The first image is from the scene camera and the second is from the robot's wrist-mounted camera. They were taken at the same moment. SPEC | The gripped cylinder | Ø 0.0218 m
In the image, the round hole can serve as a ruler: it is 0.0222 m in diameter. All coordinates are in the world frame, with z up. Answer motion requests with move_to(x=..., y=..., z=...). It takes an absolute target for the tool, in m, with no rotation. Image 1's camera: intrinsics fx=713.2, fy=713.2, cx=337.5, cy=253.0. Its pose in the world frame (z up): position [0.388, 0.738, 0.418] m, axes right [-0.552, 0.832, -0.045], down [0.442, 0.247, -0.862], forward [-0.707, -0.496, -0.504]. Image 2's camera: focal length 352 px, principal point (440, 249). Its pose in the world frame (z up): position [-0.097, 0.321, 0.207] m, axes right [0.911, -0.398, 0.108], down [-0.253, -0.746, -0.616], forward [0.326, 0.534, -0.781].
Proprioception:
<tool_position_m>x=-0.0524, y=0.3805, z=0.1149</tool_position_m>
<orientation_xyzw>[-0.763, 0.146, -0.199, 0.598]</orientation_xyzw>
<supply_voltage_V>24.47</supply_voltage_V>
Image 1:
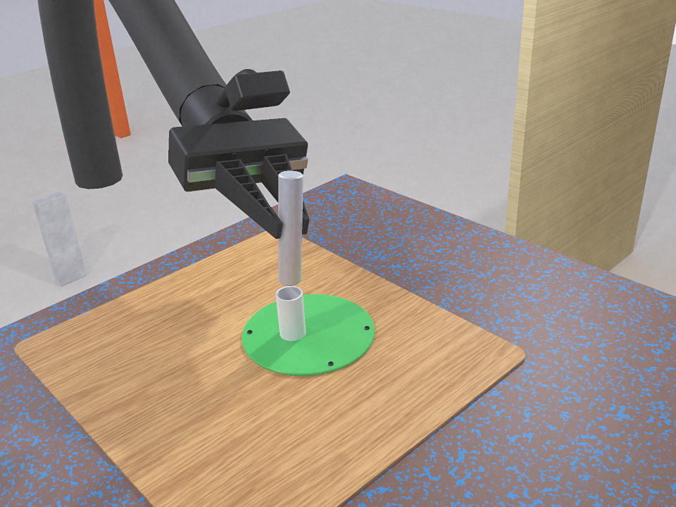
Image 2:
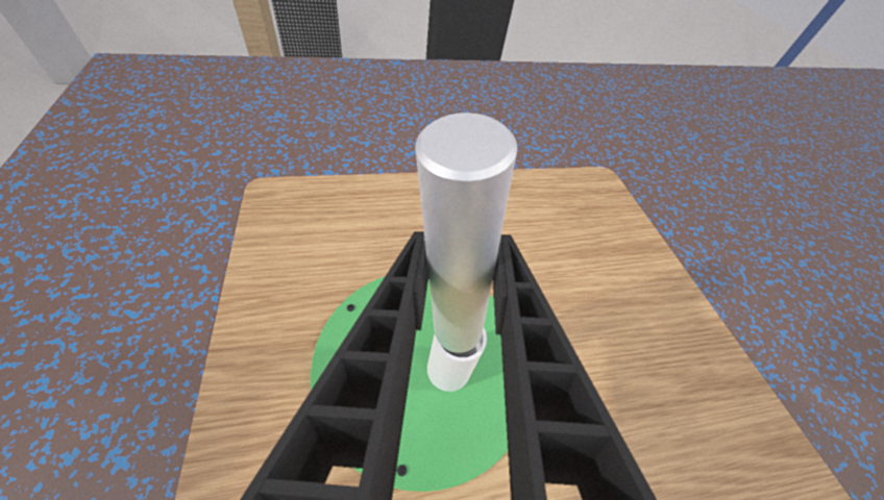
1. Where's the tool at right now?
x=-0.0524, y=0.3805, z=0.1149

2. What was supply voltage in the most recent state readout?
24.47 V

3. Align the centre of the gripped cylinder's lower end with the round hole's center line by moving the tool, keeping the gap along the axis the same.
move_to(x=-0.0488, y=0.3815, z=0.1149)
